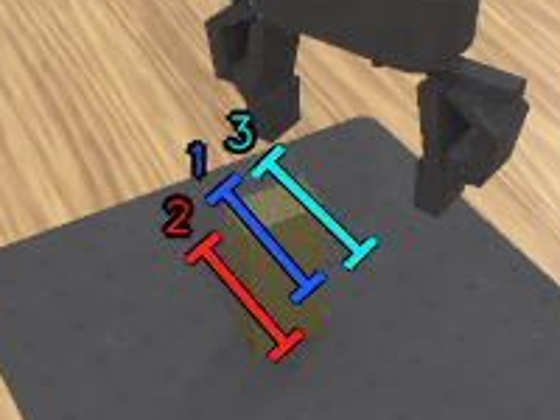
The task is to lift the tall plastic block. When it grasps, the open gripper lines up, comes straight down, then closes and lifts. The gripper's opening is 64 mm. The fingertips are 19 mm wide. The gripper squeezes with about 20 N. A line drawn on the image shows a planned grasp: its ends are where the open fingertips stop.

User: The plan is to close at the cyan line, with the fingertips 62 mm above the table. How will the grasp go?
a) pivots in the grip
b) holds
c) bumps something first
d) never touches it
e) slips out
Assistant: b
